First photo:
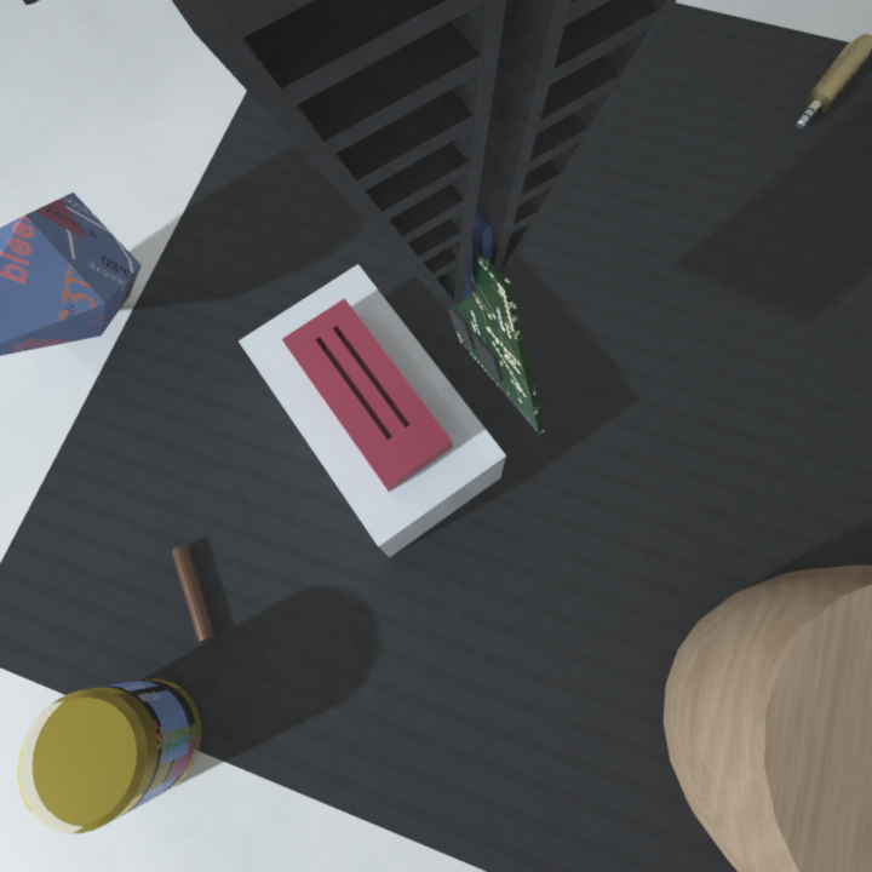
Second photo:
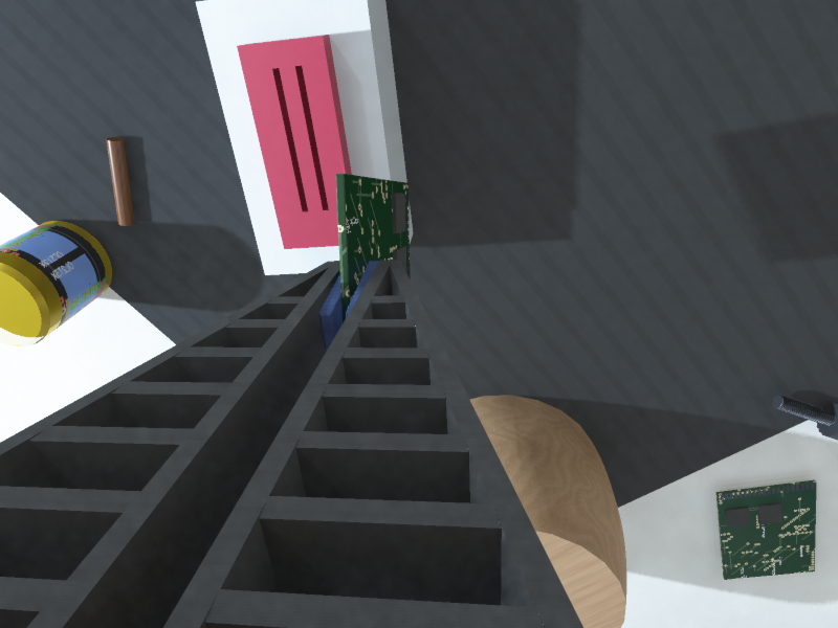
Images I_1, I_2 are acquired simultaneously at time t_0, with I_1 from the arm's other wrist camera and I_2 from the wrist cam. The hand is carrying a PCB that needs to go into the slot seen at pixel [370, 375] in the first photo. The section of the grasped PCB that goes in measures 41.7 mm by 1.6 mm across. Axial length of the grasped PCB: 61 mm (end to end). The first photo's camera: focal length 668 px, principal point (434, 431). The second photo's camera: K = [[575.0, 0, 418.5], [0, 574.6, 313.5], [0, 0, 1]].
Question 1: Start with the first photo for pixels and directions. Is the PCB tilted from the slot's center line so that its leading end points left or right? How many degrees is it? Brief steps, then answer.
Leading end at (499, 384)
30 mm back along its center line: (480, 319)
If it were straight, that would be at (506, 341)
The difference has a component of 21.7 px left
At about 4.04 px/mm, that's 21.7 / 4.04 = 5.4 mm
Its back end leans asin(5.4 / 30) = 10° that way, so its leading end points right
So: 10° right
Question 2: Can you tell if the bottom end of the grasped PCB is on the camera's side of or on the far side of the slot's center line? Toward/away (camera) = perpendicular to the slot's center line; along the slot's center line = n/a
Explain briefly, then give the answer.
The first photo: leading end at (499, 384), slot at (370, 375)
The second photo: leading end at (407, 256), slot at (312, 142)
Let g be the gap along the axis, d the offset away from the first photo's camera, and s the offset to the right in the first photo
s ≈ 38.5 mm
In the first photo it looks -14.9 mm out along the axis: 0.38 g + 0.9 d - 0.22 s = -14.9
In the second photo it looks -0.7 mm out along the axis: 0.34 g - 0.81 d - 0.48 s = -0.7
Solving: g = 17.6 mm, d = -14.6 mm
So: Camera's side
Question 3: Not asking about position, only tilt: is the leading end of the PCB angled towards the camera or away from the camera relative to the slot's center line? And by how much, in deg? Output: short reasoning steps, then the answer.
Leading end at (499, 384)
30 mm back along its center line: (480, 319)
If it were straight, that would be at (506, 341)
The difference has a component of 27.4 px away from the camera
At about 3.71 px/mm, that's 27.4 / 3.71 = 7.4 mm
Its back end leans asin(7.4 / 30) = 14° that way, so its leading end points towards the camera
So: 14° towards
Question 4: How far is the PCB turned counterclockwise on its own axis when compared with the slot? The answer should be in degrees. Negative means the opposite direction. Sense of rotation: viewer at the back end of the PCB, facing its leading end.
-3
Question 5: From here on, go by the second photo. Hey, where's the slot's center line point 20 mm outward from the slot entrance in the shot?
(292, 158)
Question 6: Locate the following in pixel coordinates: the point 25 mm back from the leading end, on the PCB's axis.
(387, 266)
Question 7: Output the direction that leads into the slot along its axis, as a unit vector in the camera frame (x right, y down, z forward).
[0.11, -0.48, 0.87]
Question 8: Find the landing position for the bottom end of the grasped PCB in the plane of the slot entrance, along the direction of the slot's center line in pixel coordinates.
(413, 235)
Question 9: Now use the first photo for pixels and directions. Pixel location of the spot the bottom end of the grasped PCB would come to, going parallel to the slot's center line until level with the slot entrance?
(496, 403)
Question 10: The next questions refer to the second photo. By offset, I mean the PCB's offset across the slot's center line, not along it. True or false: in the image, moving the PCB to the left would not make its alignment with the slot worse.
True
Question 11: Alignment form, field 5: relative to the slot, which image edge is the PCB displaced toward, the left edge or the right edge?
Right edge
